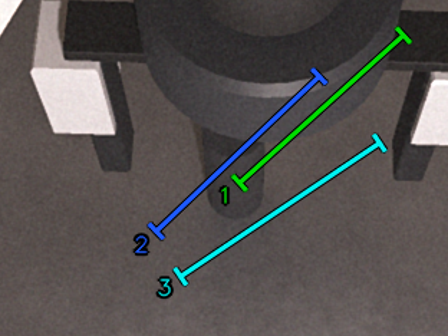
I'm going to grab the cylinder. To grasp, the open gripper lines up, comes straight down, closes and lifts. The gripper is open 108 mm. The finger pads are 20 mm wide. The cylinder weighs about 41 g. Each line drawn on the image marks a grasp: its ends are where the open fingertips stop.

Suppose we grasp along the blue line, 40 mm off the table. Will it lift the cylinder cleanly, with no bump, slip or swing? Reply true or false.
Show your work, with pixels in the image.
Open fingertips: [156, 231] and [319, 76]
Way in: clear.
The fingers overlap it by 36 mm from their tips.
Width at the pads: 28 mm
Once gripped, the pads press on it head-on.
Weight: about 41 g
Center of mass: [234, 162], 2 mm horizontally from the middle of where it's gripped
The pads can hold that.
Answer: true
